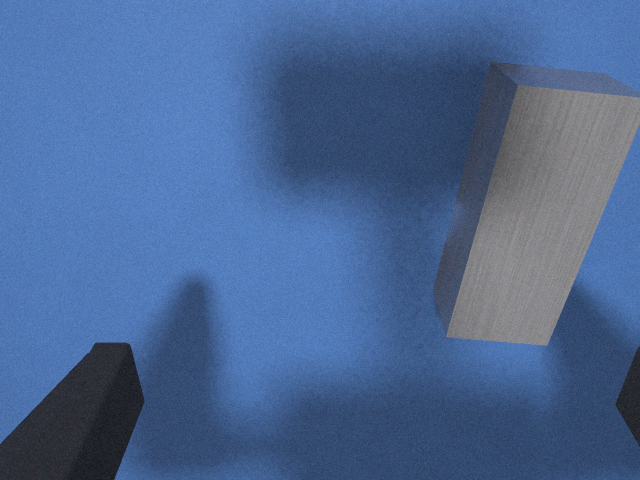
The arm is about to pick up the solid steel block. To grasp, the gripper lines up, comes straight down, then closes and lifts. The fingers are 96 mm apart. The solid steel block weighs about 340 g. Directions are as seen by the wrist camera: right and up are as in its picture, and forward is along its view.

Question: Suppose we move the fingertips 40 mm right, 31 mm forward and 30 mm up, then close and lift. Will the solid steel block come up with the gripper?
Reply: Yes.

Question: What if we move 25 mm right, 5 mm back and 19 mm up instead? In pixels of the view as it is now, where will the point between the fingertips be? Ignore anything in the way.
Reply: (516, 278)
